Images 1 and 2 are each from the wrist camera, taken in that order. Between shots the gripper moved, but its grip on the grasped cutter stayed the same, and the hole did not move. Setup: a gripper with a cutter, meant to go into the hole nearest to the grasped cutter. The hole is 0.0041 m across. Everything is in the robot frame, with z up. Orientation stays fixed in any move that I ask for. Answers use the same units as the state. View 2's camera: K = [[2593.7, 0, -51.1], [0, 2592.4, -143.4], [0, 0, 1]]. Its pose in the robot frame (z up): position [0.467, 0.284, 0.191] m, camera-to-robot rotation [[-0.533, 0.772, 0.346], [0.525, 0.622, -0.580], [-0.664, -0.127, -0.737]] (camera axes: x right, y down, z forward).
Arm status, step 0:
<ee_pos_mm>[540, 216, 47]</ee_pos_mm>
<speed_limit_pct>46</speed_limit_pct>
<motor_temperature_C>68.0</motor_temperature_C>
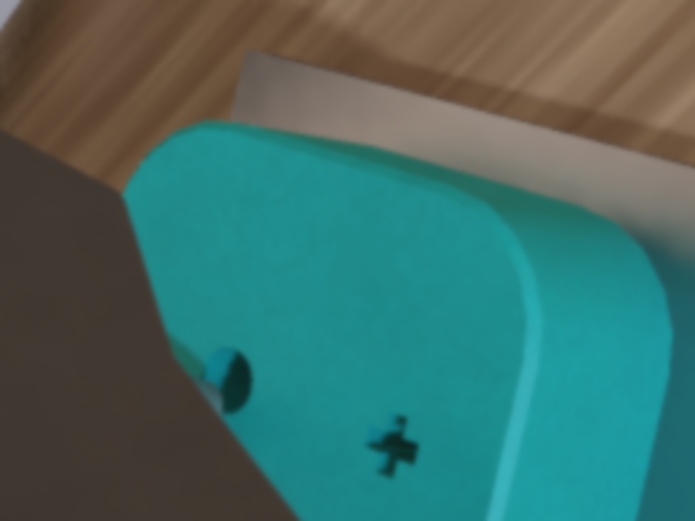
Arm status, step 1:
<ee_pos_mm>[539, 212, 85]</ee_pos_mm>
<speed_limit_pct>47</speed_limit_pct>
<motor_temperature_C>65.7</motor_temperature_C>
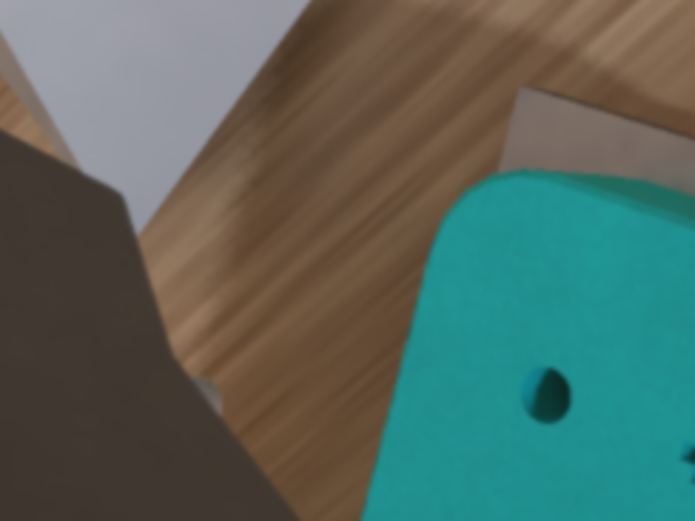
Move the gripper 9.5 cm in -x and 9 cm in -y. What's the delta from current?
[-95, -90, 0]
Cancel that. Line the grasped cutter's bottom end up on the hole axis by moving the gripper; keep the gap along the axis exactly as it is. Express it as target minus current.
[-1, 1, 0]
